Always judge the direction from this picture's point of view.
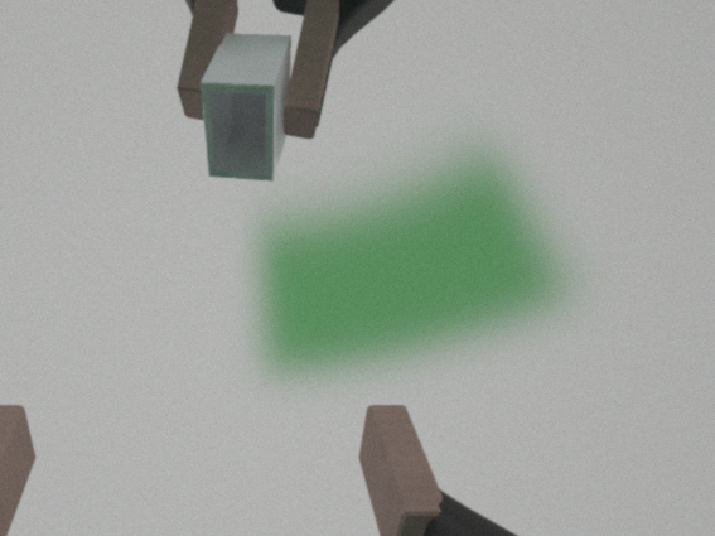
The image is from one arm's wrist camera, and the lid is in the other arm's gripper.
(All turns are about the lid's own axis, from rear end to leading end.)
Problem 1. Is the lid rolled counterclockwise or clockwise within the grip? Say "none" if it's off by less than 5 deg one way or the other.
counterclockwise
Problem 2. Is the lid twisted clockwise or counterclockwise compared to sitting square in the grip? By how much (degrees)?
7 deg counterclockwise
